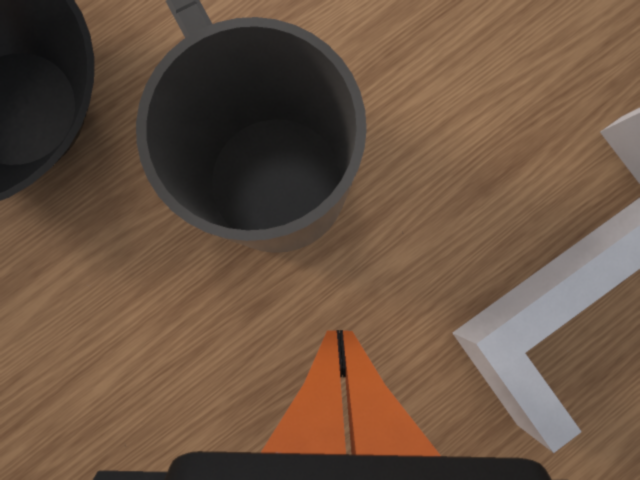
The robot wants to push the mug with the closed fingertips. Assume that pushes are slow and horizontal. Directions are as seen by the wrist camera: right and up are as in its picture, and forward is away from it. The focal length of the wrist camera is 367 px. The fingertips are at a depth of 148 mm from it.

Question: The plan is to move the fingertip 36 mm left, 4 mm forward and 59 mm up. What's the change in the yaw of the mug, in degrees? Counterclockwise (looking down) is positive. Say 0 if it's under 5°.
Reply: -14
